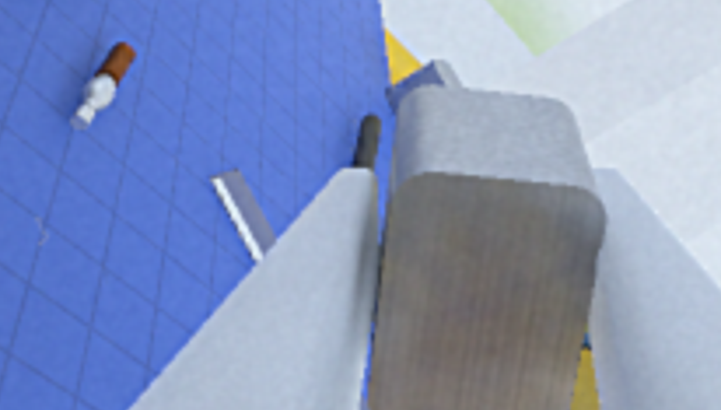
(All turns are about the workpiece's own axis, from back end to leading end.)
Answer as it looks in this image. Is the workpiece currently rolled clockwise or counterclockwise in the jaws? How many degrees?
8° clockwise
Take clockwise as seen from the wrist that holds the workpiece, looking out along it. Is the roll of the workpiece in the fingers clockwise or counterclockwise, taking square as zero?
clockwise
